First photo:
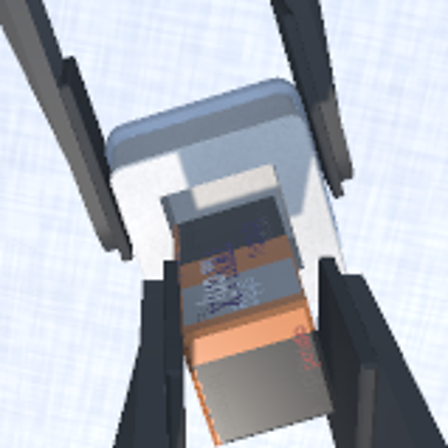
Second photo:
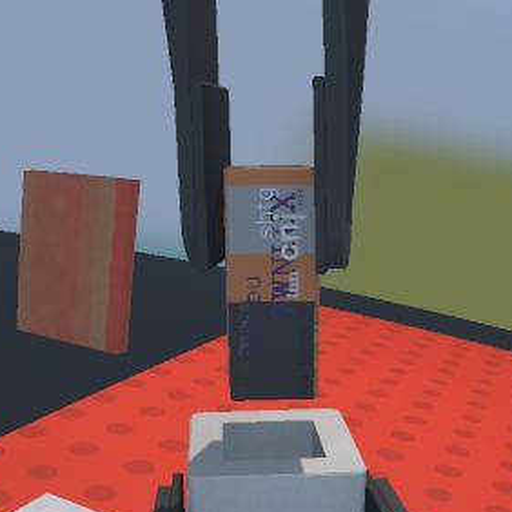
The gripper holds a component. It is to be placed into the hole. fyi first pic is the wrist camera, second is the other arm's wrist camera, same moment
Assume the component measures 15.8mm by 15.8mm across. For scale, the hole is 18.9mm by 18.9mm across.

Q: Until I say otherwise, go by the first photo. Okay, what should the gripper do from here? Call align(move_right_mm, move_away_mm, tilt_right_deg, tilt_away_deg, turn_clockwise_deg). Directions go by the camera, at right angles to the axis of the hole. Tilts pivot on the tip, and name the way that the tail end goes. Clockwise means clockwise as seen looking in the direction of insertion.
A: align(0.0, 0.2, 0, 0, 0)
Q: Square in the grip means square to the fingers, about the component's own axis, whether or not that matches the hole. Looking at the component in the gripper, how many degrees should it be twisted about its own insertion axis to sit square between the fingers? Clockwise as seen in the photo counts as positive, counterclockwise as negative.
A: 16.0°
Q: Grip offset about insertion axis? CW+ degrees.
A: -16.0°
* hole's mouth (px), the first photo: (233,233)
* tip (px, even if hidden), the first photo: (237,255)
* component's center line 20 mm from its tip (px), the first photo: (247,307)
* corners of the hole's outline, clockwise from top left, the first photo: (159,197), (273,163), (304,268), (194,301)
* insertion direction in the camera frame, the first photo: [0.01, -0.33, 0.94]
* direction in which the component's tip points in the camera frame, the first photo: [0.01, -0.33, 0.94]
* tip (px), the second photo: (270,387)
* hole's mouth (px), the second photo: (271,439)
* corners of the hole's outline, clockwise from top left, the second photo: (221,422), (312,419), (326,457), (223,461)
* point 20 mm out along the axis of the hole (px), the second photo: (270,339)
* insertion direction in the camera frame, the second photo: [0.03, 0.92, 0.39]
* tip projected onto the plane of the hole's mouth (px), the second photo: (271,439)
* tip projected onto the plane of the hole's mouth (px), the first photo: (233,232)
